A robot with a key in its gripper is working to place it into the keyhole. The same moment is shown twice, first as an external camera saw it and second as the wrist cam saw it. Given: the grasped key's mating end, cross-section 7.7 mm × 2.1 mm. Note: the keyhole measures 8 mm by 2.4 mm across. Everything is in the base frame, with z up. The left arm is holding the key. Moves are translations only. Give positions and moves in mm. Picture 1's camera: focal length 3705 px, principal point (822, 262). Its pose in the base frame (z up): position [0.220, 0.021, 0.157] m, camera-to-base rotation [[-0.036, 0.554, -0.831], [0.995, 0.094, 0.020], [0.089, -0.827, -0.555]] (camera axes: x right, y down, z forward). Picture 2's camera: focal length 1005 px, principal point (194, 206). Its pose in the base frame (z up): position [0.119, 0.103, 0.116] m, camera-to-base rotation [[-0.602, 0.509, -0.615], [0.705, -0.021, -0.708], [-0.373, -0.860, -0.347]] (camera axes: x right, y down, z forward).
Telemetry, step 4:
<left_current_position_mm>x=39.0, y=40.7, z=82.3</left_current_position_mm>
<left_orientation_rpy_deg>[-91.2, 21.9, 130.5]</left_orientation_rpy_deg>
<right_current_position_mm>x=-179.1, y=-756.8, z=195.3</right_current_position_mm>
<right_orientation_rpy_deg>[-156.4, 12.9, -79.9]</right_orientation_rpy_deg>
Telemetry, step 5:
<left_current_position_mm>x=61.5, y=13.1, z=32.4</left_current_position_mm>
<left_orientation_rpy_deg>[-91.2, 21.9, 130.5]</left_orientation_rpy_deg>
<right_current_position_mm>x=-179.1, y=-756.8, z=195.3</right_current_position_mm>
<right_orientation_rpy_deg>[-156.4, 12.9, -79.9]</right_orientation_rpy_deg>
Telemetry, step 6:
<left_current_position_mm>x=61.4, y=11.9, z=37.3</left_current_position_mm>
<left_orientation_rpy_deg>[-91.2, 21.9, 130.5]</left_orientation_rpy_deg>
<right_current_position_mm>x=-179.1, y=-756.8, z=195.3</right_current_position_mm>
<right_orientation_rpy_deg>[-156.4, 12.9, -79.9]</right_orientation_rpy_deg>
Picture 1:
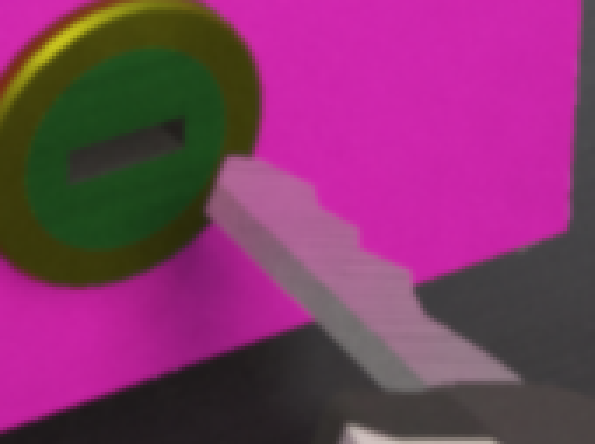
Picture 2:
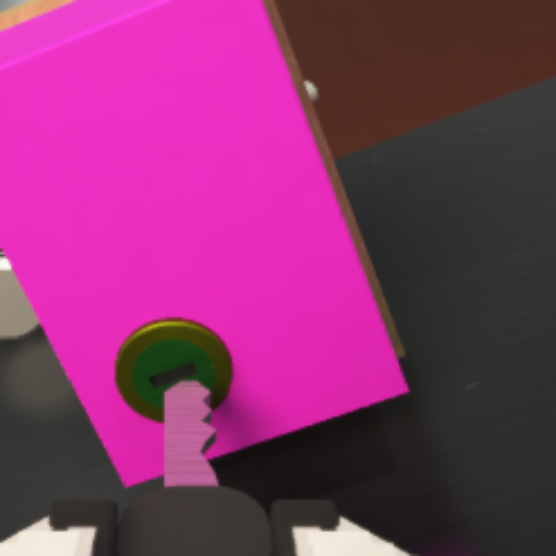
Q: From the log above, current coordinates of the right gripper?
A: x=-179.1, y=-756.8, z=195.3
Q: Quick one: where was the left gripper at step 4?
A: x=39.0, y=40.7, z=82.3
